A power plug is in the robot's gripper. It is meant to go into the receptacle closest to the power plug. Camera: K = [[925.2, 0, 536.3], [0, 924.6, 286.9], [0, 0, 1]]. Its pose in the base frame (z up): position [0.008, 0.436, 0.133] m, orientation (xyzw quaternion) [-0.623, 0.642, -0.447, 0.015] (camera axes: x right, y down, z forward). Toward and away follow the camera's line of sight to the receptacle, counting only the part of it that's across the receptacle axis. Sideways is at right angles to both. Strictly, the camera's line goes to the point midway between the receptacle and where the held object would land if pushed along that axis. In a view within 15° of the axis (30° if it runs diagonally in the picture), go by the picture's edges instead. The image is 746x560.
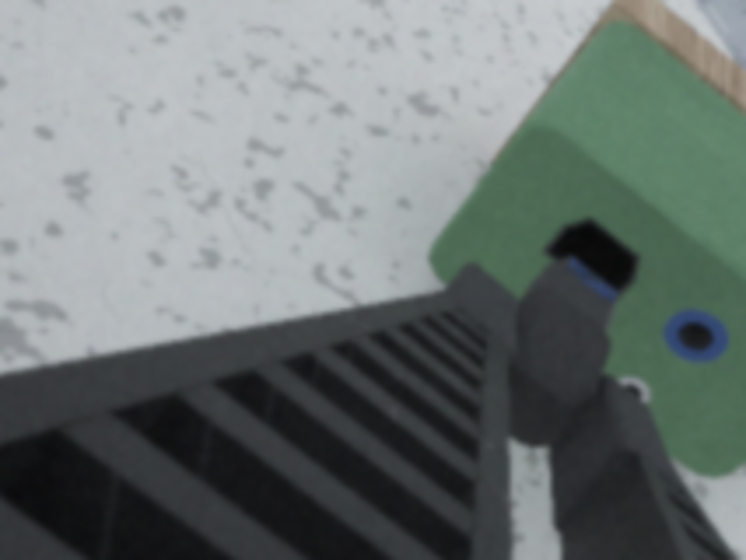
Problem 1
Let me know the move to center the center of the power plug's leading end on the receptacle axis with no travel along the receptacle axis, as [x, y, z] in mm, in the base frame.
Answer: [0.0, 0.0, 0.3]

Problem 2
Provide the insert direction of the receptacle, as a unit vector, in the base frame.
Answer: [0.81, -0.59, 0.00]

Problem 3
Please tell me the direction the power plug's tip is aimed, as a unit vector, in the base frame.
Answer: [0.81, -0.59, 0.00]

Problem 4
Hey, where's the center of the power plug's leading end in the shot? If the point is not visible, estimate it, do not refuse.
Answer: x=577, y=292

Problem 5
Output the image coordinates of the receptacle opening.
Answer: x=595, y=258

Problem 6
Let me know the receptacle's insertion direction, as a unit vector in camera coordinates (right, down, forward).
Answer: [0.30, -0.53, 0.79]

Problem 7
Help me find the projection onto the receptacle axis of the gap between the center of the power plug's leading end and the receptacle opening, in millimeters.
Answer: 11.9 mm

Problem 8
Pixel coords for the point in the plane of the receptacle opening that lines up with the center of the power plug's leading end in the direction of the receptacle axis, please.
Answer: x=594, y=259

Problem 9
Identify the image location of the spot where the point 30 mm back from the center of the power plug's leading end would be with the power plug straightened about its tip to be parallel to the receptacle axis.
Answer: x=526, y=395
